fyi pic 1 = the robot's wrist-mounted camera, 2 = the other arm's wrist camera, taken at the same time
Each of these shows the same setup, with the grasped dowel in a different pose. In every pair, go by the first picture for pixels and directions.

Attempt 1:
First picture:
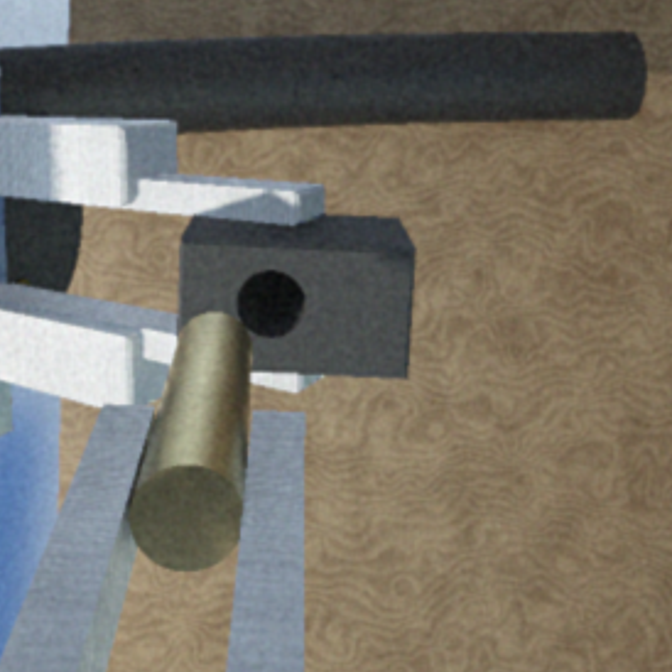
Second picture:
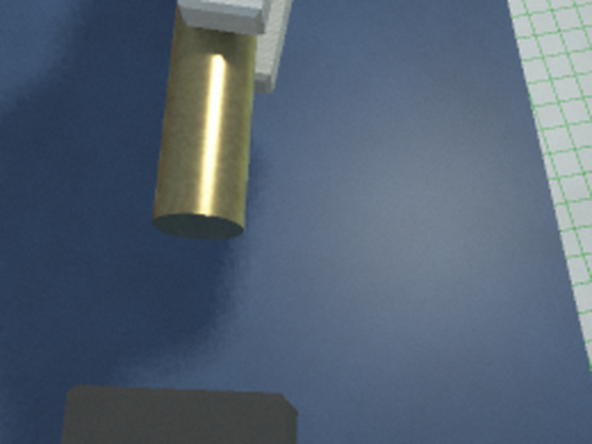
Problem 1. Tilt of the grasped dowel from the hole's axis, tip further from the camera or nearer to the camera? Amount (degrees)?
1° nearer

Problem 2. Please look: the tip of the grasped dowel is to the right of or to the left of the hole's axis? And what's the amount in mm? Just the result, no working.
7.5 mm left

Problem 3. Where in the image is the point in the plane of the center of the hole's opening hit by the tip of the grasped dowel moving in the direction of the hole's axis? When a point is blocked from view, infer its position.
[225, 306]

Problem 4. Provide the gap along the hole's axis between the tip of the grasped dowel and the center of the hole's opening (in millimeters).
19.4

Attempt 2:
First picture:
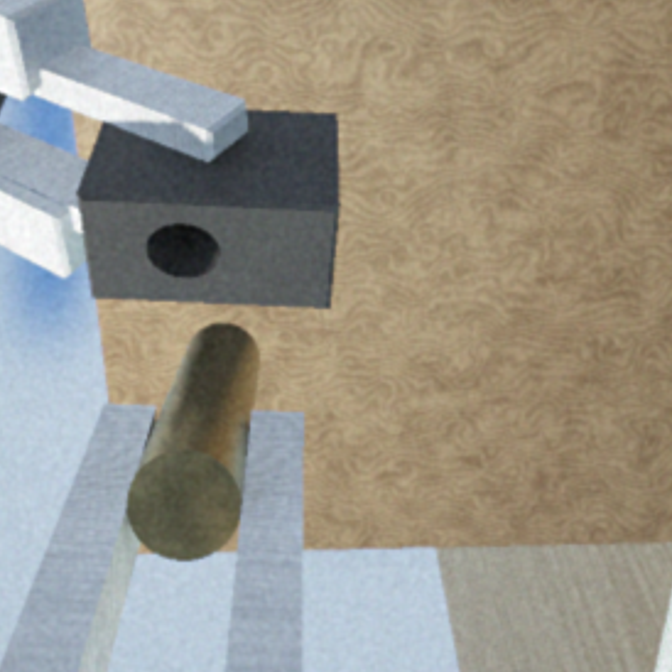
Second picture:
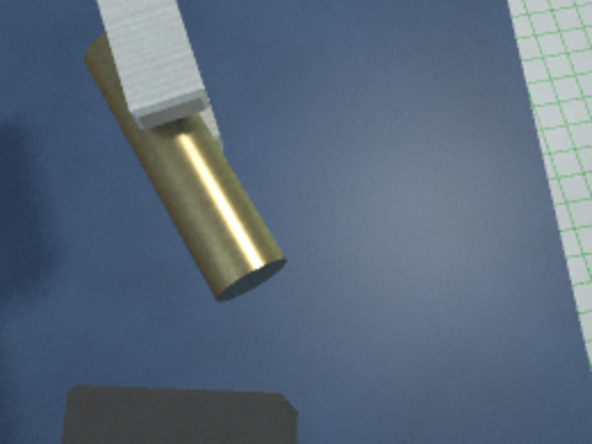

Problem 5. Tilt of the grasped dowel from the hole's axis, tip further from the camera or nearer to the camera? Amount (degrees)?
32° further

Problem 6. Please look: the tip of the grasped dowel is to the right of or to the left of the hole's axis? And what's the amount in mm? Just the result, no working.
8.4 mm right

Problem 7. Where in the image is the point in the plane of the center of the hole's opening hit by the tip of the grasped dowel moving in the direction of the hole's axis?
[231, 280]

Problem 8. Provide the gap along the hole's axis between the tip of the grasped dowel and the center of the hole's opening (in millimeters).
15.9
